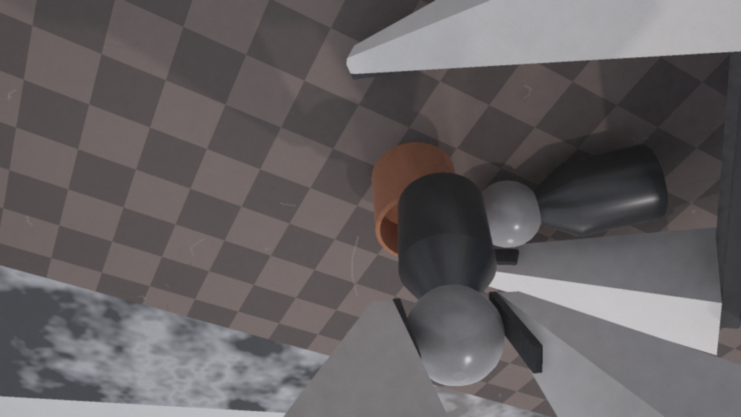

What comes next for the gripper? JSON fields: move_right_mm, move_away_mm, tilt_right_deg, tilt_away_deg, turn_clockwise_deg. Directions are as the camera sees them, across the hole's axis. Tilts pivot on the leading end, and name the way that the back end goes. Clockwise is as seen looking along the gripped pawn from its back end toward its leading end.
{"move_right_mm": -6.6, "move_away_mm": 9.6, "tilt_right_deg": 4, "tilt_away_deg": 2, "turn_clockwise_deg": 0}

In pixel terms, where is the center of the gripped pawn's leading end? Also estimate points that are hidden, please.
(440, 206)

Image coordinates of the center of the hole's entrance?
(421, 228)

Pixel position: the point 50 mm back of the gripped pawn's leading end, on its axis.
(456, 349)

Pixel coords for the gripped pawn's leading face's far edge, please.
(445, 236)

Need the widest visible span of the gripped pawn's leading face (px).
83 px

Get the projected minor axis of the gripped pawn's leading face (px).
64 px

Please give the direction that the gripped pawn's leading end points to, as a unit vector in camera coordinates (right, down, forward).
[0.03, -0.63, 0.78]

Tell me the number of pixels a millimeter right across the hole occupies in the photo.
3.3

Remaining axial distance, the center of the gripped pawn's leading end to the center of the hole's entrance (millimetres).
2.7 mm

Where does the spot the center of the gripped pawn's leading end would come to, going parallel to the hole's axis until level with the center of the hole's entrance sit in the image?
(439, 200)

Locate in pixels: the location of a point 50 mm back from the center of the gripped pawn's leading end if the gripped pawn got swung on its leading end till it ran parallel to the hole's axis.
(471, 353)
